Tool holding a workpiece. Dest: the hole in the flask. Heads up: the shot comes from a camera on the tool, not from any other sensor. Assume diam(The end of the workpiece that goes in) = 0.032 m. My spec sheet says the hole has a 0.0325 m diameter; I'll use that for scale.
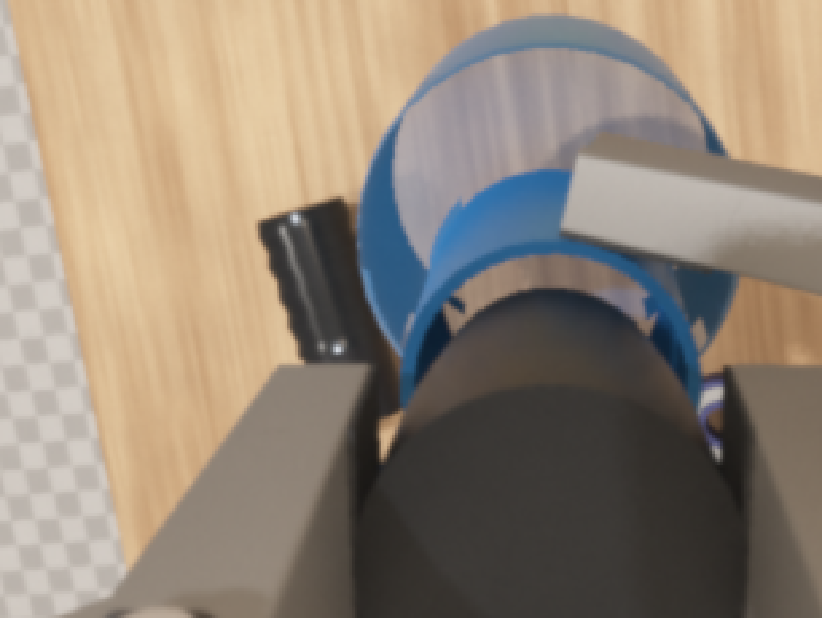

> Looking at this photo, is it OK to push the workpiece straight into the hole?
Yes. It's lined up and straight, so push it straight in.
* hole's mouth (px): (551, 387)
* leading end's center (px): (550, 398)
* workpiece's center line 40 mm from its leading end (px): (550, 544)
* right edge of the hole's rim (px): (687, 388)
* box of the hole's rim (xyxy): [414, 255, 686, 513]
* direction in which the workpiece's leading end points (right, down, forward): [0.00, -0.31, 0.95]
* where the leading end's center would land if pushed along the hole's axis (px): (550, 388)
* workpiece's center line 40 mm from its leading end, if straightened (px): (550, 544)
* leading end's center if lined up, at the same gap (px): (551, 398)
